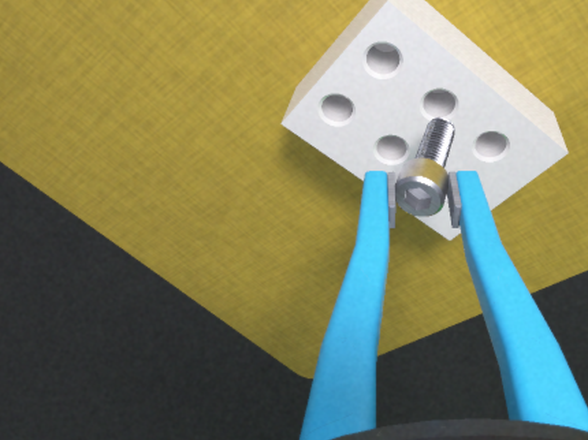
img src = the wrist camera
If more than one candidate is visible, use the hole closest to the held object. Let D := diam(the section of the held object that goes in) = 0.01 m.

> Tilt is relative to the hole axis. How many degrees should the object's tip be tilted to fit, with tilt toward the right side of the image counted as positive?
-11°
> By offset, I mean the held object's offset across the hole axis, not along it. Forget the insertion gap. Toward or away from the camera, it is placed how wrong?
Too far away from the camera
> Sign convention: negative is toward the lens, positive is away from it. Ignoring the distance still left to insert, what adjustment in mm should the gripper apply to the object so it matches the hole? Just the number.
-3.6
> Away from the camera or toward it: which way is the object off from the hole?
away
